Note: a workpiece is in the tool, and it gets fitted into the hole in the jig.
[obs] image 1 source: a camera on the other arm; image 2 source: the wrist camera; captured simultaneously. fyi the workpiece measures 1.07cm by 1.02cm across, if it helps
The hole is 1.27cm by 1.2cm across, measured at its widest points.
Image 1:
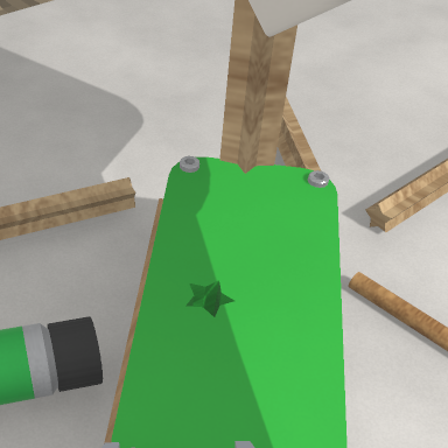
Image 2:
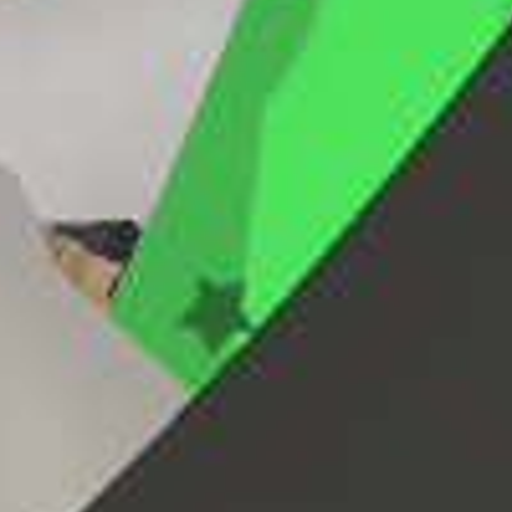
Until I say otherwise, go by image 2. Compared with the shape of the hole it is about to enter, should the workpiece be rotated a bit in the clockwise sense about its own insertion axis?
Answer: No

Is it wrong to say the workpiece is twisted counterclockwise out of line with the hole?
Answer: Yes

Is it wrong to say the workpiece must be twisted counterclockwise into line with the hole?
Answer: No

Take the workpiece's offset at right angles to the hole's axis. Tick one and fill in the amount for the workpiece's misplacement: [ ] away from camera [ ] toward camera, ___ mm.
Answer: Toward camera, 3 mm
